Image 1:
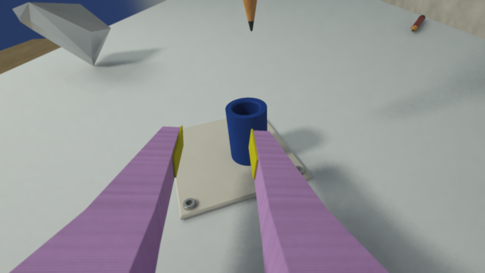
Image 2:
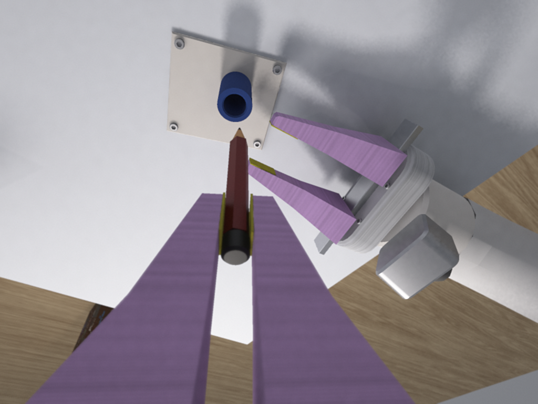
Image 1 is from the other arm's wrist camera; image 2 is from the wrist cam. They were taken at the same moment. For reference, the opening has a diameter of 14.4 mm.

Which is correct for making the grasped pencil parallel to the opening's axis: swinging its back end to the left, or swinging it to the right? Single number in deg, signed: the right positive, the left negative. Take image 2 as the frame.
0.0
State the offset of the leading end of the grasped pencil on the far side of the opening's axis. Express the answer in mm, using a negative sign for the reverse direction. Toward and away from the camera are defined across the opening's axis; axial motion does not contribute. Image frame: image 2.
-3.8
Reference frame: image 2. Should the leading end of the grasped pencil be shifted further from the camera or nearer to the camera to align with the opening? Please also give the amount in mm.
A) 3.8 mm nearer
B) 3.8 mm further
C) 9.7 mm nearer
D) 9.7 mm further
B
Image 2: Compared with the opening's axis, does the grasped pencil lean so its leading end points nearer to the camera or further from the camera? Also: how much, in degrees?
0.0 degrees
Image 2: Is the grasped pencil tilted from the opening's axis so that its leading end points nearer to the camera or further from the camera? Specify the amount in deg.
0.0 degrees
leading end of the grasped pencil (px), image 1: (251, 30)
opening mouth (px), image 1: (246, 107)
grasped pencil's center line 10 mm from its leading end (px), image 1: (250, 5)
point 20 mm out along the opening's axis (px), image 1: (243, 71)
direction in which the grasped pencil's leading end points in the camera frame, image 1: [0.07, 0.81, 0.59]
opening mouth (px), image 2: (234, 105)
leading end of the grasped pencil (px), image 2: (239, 128)
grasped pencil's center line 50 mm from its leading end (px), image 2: (237, 185)
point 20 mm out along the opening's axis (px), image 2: (233, 119)
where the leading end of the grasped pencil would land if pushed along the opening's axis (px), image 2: (240, 100)
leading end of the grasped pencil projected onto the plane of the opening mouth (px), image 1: (255, 107)
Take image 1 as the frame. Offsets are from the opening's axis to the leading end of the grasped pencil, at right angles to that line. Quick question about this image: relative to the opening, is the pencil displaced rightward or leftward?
It's displaced rightward.
